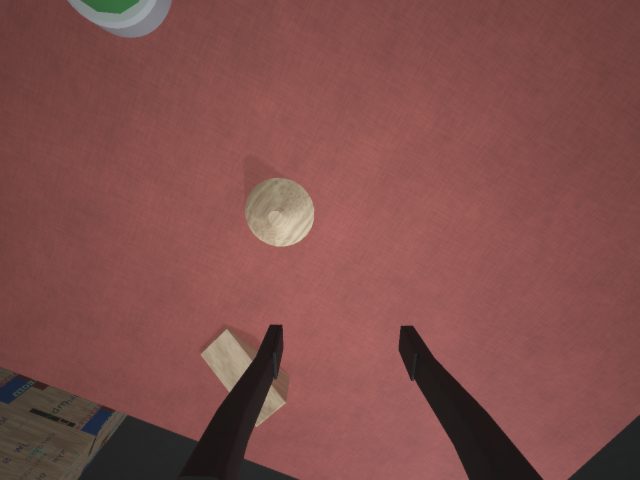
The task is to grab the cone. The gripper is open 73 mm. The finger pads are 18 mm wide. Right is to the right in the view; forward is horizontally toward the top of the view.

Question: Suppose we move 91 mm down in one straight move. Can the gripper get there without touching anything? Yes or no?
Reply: Yes

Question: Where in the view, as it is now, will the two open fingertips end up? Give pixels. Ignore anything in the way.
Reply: [296, 277] and [372, 277]

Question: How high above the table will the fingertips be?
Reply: 46 mm

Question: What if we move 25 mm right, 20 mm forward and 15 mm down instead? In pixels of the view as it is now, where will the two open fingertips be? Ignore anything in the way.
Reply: [323, 295] and [434, 296]

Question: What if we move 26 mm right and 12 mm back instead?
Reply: [323, 352] and [437, 354]
